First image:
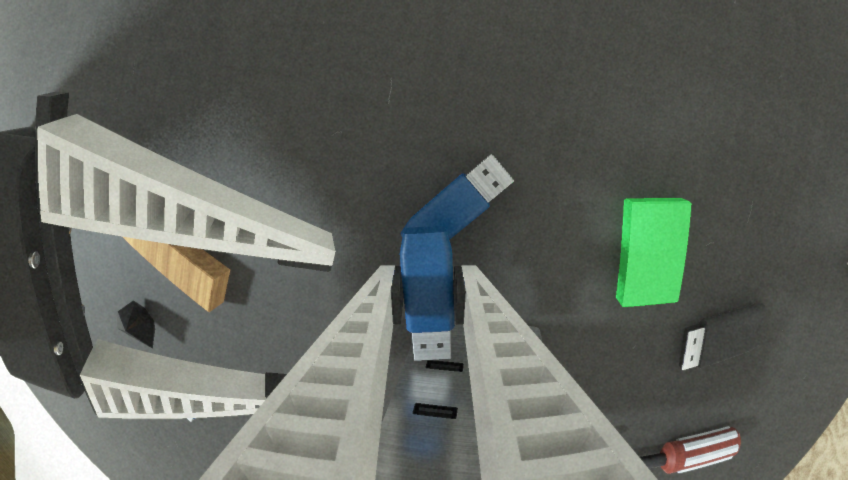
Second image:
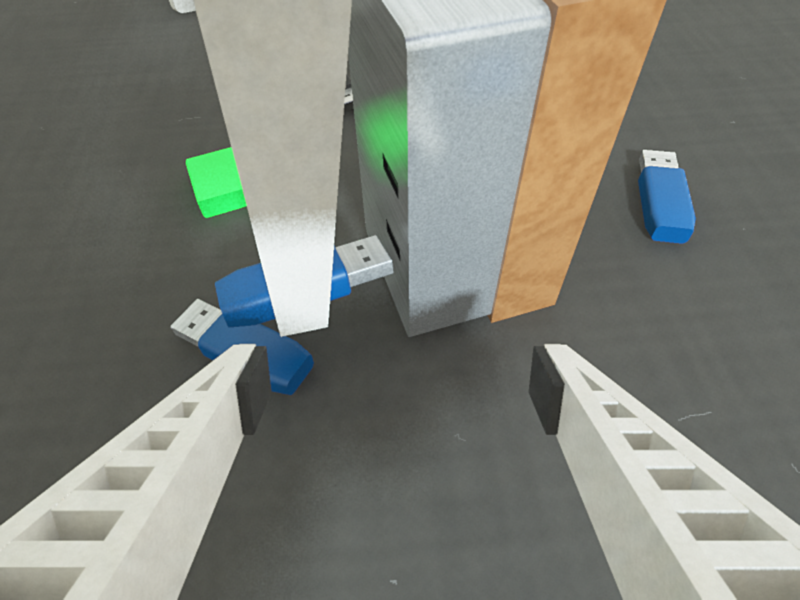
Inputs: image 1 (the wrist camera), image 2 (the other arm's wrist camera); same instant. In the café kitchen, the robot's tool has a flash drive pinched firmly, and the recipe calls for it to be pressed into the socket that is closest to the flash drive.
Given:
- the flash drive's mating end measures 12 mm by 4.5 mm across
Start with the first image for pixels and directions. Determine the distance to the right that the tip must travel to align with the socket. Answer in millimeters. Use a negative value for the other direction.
+4.1
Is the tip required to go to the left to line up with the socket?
no
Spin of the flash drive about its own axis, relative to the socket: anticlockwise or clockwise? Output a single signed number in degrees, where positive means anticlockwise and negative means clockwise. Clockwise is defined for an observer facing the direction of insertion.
+9
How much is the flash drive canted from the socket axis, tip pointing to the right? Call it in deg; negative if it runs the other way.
+4
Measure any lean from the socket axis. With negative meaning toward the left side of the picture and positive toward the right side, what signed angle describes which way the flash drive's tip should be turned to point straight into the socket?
-4°
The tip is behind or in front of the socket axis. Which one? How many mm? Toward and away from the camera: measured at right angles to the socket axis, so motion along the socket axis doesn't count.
behind, 0.3 mm
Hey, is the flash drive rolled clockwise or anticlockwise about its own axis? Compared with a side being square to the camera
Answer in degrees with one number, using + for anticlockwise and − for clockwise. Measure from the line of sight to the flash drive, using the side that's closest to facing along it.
-1
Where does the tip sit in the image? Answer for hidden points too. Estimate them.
[432, 356]
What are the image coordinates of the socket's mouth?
[444, 365]
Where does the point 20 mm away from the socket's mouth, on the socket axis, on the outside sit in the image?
[447, 314]
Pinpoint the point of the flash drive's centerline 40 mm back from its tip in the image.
[425, 240]
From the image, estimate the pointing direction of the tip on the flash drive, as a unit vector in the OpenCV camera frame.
[0.06, 0.96, 0.28]
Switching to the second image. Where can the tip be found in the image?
[384, 253]
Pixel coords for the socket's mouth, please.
[393, 240]
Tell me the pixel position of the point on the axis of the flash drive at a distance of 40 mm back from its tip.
[233, 301]
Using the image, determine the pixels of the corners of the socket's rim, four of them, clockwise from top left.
[386, 218], [400, 249], [400, 262], [386, 230]
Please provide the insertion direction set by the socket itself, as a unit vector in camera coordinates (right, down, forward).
[0.95, -0.26, 0.17]
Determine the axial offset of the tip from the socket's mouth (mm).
3.6 mm
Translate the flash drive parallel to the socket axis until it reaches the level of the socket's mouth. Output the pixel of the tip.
[397, 250]
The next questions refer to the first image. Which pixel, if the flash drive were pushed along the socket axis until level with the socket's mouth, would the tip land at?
[432, 364]
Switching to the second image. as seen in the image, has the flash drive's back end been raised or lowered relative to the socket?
it's been lowered.
